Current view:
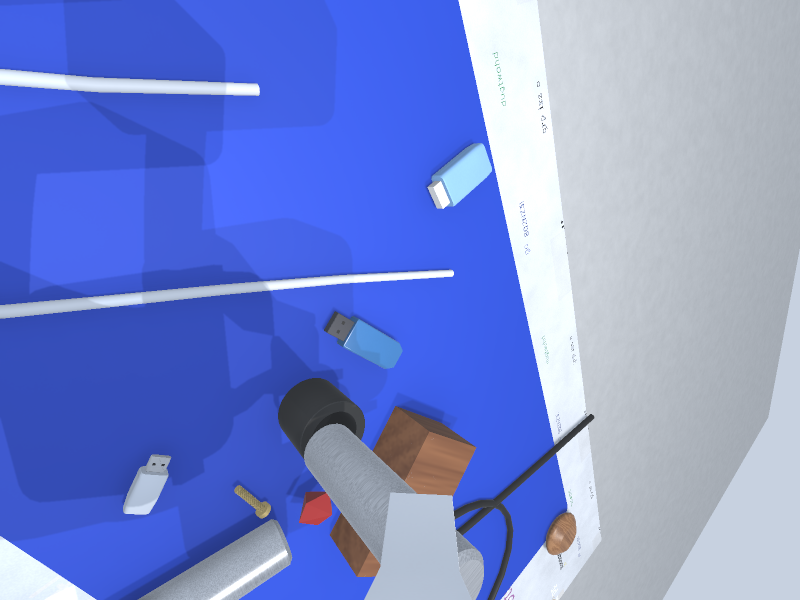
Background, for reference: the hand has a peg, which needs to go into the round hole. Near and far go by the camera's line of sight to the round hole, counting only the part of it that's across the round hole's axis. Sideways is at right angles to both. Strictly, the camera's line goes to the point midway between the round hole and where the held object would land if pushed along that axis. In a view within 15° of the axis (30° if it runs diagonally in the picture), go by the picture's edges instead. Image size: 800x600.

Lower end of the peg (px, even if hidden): (327, 446)
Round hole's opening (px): (334, 435)
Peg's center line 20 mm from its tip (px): (347, 469)
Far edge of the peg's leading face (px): (338, 458)
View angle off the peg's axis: 40 degrees
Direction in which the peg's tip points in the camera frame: [-0.58, -0.19, 0.79]
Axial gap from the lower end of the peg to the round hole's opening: 7.0 mm
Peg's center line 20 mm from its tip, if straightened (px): (347, 470)
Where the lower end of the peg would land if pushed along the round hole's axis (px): (320, 439)
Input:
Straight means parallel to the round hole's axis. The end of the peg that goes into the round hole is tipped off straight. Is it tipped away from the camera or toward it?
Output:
away
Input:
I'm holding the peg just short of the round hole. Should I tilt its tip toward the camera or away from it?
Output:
Toward the camera.
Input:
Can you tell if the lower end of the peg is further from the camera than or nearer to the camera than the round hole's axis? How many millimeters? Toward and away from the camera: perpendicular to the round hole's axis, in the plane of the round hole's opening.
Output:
4.4 mm nearer
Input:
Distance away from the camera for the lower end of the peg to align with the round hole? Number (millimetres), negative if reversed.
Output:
4.4
